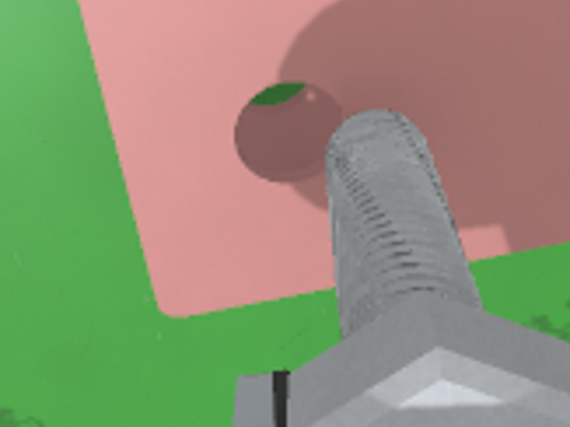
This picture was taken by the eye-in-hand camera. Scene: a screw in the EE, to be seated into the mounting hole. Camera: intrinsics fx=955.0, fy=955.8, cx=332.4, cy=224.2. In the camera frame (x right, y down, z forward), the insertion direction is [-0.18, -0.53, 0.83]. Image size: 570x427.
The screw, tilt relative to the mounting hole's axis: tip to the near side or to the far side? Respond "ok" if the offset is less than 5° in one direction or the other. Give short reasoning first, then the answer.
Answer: If it were straight, the screw would be seen about 31° from end-on
It's seen about 23° from end-on
Its rear end leans 31 - 23 = 8° to the near side, so its tip points to the far side
=> Far side

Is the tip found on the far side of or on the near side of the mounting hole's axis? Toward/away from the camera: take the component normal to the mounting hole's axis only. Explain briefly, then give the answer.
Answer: Tip at [376, 156], mounting hole at [290, 134]
Gap along the axis ≈ 3.2 mm
Pushed straight in, it lands at [372, 148]
Its miss has a component of 43.5 px to the far side
Scale that way ≈ 4.6 px/mm
Offset = 43.5 / 4.6 = 9.5 mm
=> Far side
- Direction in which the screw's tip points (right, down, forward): [-0.04, -0.44, 0.90]
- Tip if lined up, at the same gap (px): [292, 141]
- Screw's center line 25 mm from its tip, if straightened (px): [408, 225]
